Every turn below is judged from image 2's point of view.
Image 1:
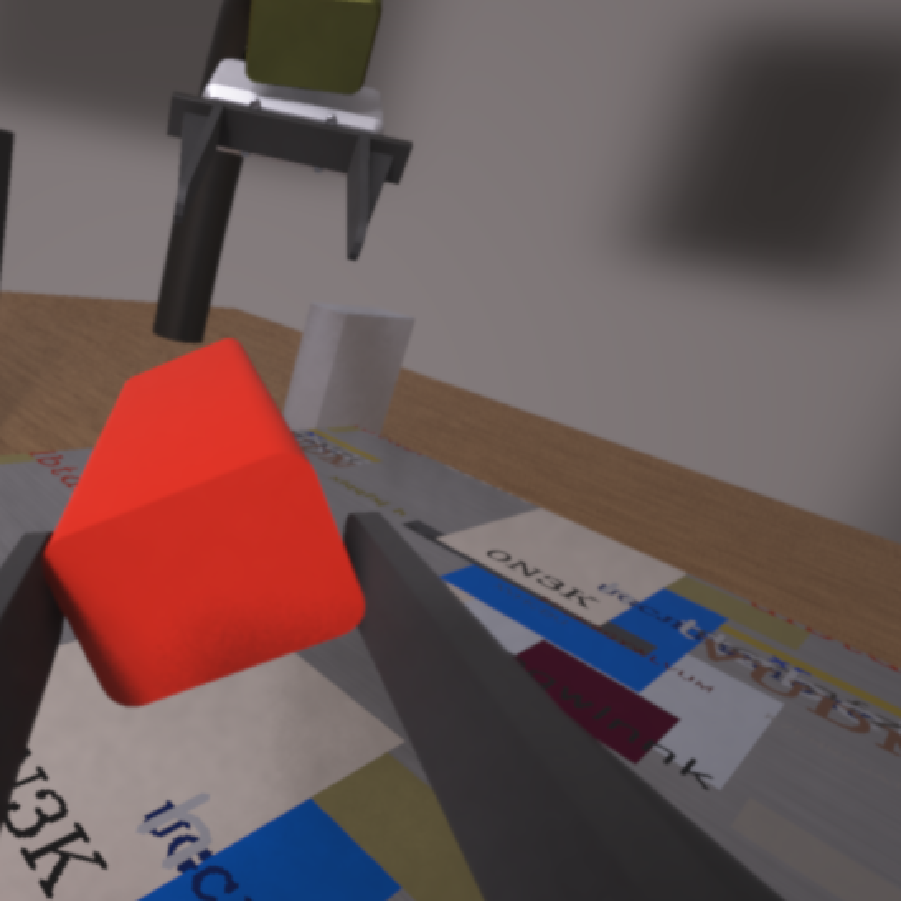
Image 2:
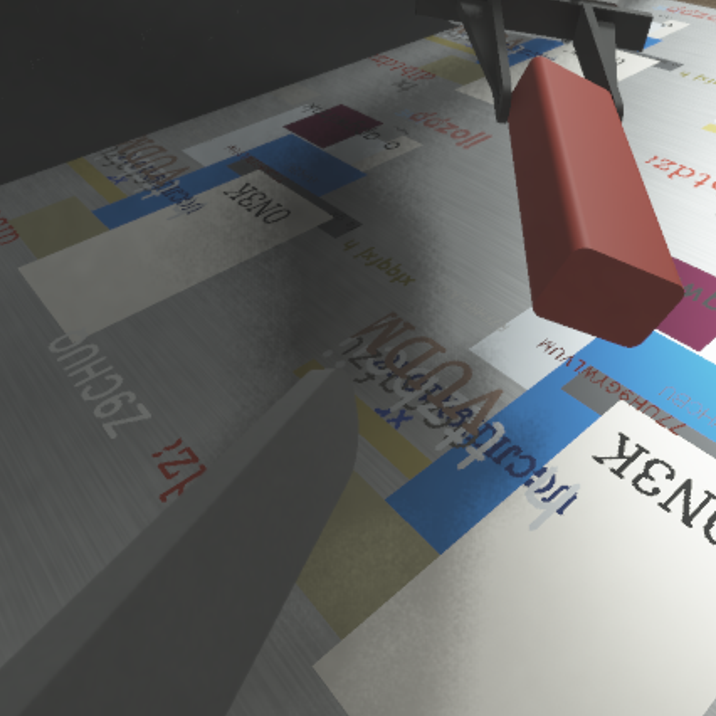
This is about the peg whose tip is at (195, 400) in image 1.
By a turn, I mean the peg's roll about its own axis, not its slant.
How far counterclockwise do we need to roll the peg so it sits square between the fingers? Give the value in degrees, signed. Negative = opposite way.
+19

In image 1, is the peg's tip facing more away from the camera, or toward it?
away

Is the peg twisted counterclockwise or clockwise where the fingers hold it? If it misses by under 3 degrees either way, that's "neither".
clockwise
